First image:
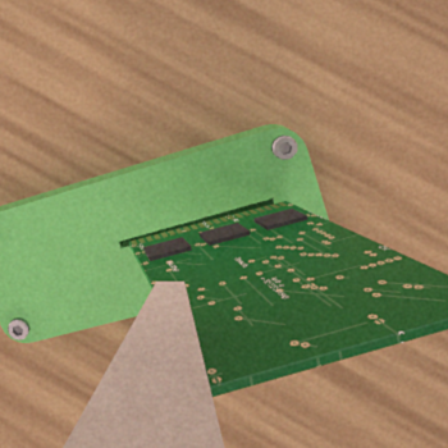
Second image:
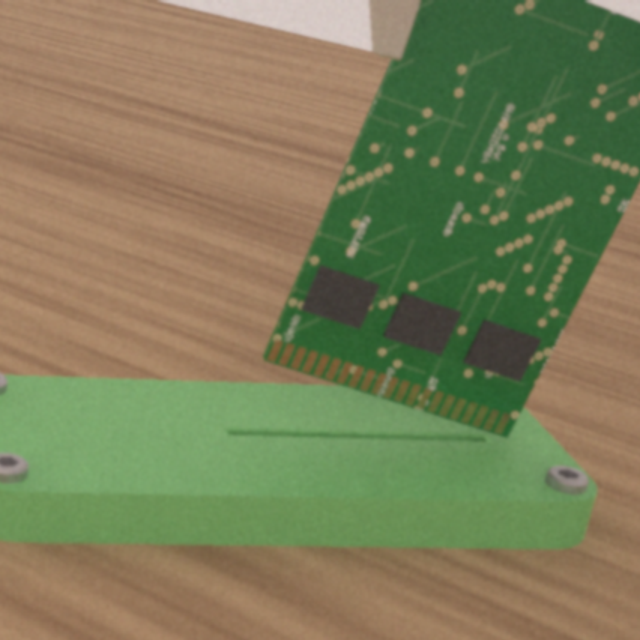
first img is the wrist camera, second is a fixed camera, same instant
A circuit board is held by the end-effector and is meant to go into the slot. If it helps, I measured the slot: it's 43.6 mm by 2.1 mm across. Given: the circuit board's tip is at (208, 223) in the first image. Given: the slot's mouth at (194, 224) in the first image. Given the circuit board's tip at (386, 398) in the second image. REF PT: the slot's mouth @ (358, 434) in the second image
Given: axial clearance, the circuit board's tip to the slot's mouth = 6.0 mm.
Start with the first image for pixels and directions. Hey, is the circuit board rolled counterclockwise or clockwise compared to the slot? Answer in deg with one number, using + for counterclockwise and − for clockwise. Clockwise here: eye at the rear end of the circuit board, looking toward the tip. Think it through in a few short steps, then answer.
Across its tip, its midline runs from (130, 244) to (285, 203)
Matched to the slot, that would run from (132, 251) to (283, 196)
So it's rolled about 6° clockwise
Final answer: -6
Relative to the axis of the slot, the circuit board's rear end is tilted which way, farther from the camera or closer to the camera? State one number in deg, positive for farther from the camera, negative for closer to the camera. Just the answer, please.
-2
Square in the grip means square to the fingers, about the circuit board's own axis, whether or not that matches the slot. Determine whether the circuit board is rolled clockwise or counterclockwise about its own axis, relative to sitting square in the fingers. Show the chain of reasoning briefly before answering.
Across its tip, its midline runs from (130, 244) to (285, 203)
Square in the fingers, that would run from (128, 228) to (286, 218)
So it's rolled about 11° counterclockwise
Final answer: Counterclockwise
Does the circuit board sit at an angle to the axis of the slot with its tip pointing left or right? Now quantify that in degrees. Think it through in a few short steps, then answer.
Tip at (208, 223)
50 mm back along its center line: (303, 301)
If it were straight, that would be at (232, 322)
The difference has a component of 75.0 px right
At about 6.24 px/mm, that's 75.0 / 6.24 = 12.0 mm
Its rear end leans asin(12.0 / 50) = 14° that way, so its tip points left
Final answer: Left, 14°
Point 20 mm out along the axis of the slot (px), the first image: (199, 252)
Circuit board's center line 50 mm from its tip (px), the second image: (526, 102)
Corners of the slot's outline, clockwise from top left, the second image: (226, 428), (483, 435), (488, 440), (229, 434)
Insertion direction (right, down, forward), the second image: [-0.10, 0.89, 0.44]
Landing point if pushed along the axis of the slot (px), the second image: (379, 431)
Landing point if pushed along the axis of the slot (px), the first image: (207, 216)
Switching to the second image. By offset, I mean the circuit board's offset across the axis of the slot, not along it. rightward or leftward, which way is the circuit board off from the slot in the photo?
rightward
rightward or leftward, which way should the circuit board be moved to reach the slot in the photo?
leftward
